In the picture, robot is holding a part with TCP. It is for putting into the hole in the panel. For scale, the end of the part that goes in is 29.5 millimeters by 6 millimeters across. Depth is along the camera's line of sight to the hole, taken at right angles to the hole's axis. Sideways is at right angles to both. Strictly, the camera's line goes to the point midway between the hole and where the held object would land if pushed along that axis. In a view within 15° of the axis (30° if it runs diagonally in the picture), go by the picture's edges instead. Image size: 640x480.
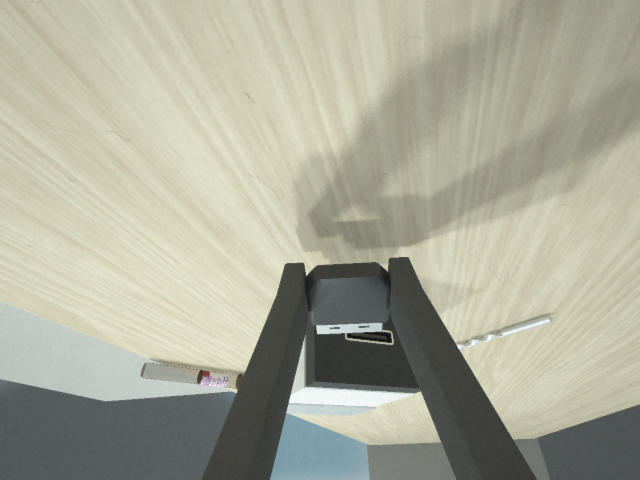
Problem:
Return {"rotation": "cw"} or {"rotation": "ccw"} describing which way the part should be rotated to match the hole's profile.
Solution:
{"rotation": "ccw"}
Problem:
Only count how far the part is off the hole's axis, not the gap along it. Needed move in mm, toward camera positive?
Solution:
-31.9 mm
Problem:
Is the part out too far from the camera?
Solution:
No
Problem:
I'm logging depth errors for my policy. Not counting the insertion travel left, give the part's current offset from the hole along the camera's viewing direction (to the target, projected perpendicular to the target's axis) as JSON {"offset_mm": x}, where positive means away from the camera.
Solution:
{"offset_mm": -31.9}
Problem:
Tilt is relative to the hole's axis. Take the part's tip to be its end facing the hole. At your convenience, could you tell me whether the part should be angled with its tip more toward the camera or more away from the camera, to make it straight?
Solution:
Toward
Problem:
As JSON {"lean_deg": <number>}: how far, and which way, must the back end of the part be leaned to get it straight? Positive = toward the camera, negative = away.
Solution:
{"lean_deg": -14}
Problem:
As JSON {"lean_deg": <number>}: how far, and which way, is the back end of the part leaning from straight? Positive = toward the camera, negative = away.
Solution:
{"lean_deg": 14}
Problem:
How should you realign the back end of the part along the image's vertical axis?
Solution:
Tilt it down
